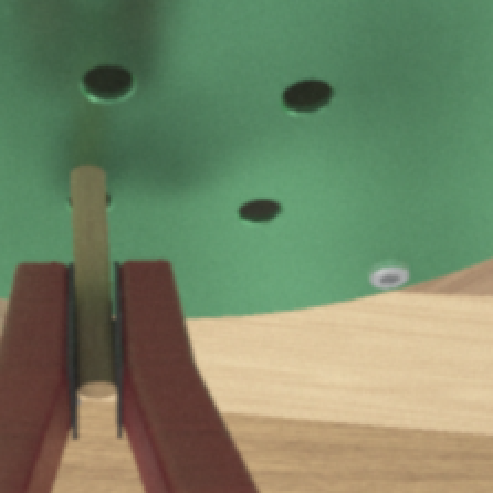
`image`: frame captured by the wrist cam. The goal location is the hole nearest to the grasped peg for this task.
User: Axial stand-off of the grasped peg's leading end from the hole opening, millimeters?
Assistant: 0 mm

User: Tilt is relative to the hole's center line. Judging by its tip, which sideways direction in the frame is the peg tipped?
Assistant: Left

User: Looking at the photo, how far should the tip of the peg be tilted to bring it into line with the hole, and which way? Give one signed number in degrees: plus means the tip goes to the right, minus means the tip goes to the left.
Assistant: 2°

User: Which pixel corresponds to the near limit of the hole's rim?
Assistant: (89, 189)

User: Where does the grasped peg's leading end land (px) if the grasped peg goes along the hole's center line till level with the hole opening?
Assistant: (87, 174)

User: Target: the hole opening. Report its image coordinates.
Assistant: (89, 202)

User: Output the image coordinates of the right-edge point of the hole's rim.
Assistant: (111, 203)

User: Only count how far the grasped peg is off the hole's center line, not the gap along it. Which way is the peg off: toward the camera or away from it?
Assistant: Toward the camera, 7 mm.

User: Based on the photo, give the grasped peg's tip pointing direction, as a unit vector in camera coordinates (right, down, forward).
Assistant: [-0.05, -0.89, 0.46]

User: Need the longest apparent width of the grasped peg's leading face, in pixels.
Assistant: 35

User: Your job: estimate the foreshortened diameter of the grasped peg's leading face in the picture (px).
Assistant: 21

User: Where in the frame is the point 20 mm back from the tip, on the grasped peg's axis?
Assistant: (93, 295)

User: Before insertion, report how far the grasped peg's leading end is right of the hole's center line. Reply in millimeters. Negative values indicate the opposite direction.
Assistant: 0

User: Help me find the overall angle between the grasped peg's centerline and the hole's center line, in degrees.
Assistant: 2
